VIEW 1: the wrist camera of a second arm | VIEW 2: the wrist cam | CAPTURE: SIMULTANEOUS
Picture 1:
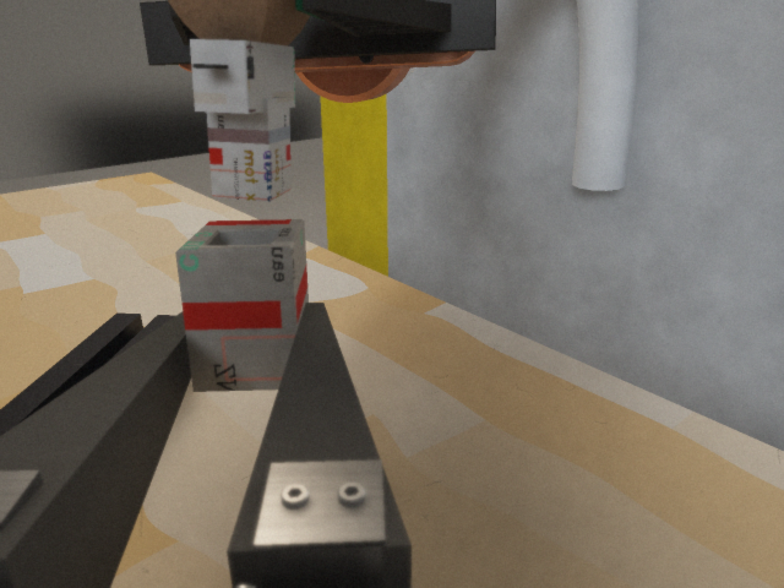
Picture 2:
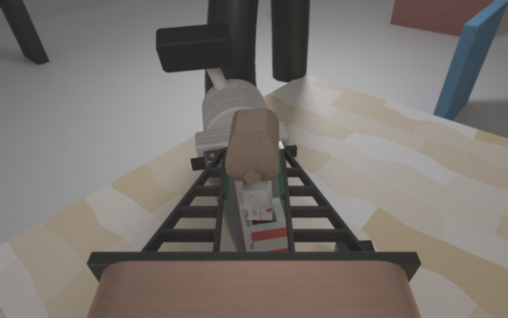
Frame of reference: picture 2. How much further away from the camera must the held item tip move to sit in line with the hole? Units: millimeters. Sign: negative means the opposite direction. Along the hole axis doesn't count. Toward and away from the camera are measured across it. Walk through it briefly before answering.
Picture 2: tip at (260, 210), hole at (262, 213)
Picture 1: tip at (253, 194), hole at (243, 236)
Let g be the gap along the axis, d the offset away from picture 2's camera, and s the offset to the right in picture 2
s ≈ -1.6 mm
In picture 2 it looks 1.7 mm out along the axis: 0.62 g + 0.79 d = 1.7
In picture 1 it looks 11.0 mm out along the axis: 0.97 g - 0.22 d + 0.09 s = 11.0
Solving: g = 10.2 mm, d = -5.8 mm
=> 5.8
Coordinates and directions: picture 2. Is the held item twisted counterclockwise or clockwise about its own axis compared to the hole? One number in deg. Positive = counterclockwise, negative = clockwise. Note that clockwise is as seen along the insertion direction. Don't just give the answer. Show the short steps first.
Across its tip, its midline runs from (248, 210) to (271, 210)
Matched to the hole, that would run from (248, 212) to (271, 208)
So it's rolled about 12° clockwise
=> -12
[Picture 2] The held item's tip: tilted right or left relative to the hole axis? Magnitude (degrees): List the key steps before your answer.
Tip at (260, 210)
50 mm back along its center line: (254, 151)
If it were straight, that would be at (258, 151)
The difference has a component of 3.9 px left
At about 1.87 px/mm, that's 3.9 / 1.87 = 2.1 mm
Its rear end leans asin(2.1 / 50) = 2° that way, so its tip points right
=> Right, 2 deg
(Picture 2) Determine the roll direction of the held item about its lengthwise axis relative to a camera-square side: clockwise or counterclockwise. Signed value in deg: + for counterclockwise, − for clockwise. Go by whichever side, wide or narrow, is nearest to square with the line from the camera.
-6
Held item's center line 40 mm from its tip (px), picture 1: (246, 32)
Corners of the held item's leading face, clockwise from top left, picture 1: (214, 197), (238, 187), (289, 191), (269, 201)
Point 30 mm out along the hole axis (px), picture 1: (232, 118)
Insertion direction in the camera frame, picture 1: [0.01, 0.95, 0.32]
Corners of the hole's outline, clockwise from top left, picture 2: (248, 205), (271, 202), (276, 221), (252, 224)
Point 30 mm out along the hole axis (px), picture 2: (262, 182)
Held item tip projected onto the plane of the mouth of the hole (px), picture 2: (260, 220)
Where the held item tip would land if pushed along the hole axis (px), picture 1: (256, 231)
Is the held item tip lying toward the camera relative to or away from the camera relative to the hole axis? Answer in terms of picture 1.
Away
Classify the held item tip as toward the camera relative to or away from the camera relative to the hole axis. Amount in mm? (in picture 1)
Away, 4.8 mm
